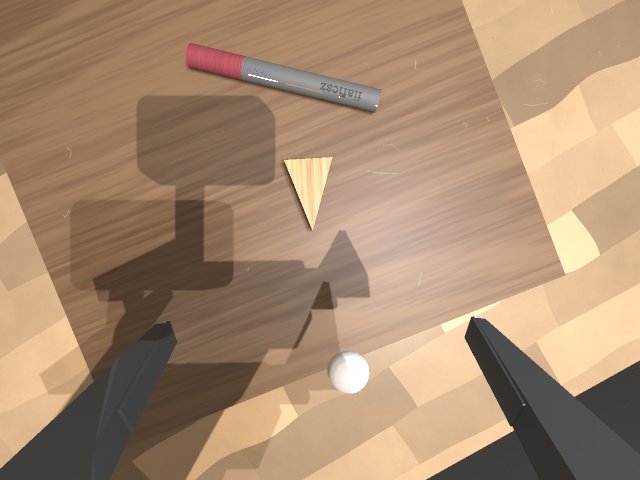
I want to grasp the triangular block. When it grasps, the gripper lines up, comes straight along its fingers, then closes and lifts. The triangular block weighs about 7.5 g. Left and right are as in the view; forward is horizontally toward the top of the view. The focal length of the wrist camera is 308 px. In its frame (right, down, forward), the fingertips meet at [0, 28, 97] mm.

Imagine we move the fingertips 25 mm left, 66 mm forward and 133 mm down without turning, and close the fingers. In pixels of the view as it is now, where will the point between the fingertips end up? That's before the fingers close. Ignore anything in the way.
[285, 183]

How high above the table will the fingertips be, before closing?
7 mm

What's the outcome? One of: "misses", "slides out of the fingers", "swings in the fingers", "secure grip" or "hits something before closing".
secure grip

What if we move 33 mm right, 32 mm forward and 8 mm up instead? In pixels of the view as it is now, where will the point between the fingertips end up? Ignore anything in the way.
[436, 225]

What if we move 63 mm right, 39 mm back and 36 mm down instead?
[466, 393]
